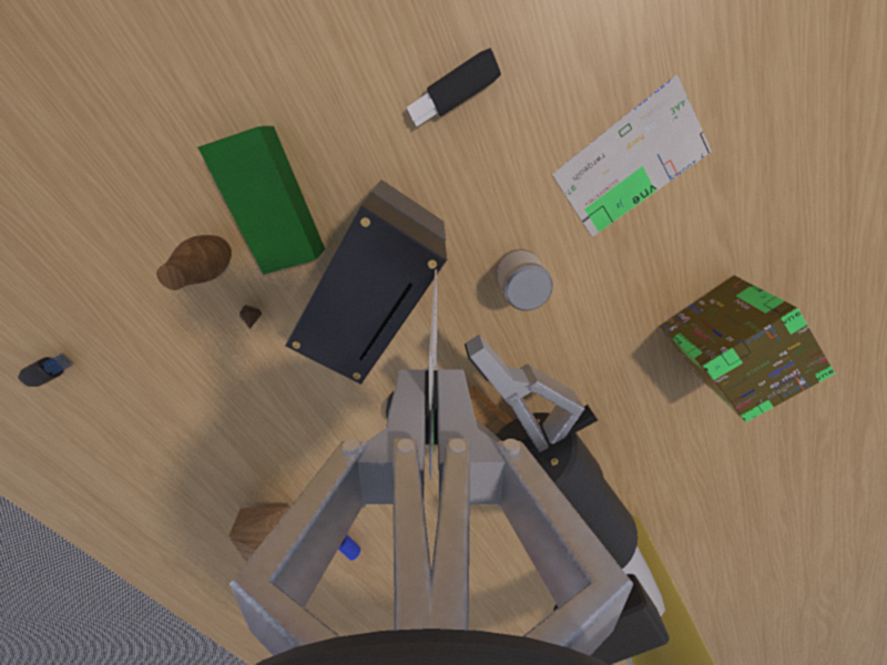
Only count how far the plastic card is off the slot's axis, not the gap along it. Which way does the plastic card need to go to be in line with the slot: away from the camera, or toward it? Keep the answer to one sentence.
It needs to go away from the camera.
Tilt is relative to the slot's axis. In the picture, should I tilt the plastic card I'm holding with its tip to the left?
Yes
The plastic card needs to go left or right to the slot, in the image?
Left
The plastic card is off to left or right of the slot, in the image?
Right
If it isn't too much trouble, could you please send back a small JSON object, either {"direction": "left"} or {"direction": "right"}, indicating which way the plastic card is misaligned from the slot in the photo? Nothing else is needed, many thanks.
{"direction": "right"}
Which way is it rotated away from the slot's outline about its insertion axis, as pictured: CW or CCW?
CCW
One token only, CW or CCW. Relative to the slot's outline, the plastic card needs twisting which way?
CW
